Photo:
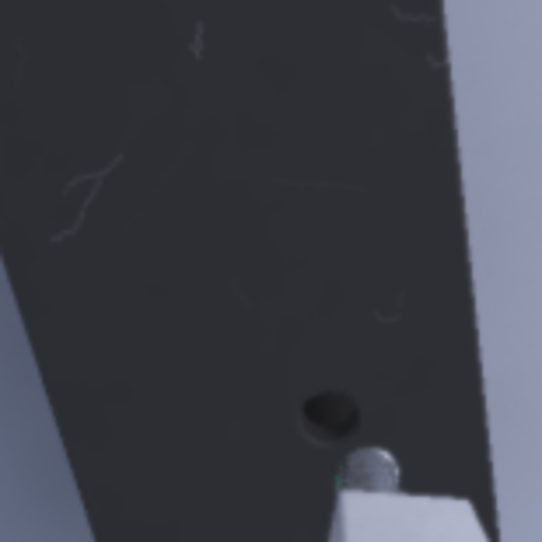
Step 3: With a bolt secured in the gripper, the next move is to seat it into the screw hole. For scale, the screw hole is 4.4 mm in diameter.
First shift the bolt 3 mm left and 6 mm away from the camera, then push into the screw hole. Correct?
Not yet. Swing the bolt's back end 2° right and 5° away from the camera, pivoting on its tip. Then make that move, and push it straight in.
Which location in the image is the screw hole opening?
(328, 419)
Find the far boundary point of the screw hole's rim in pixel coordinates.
(330, 443)
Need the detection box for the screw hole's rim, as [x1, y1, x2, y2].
[300, 394, 356, 443]
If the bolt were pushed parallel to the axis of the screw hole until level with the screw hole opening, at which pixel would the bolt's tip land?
(357, 341)
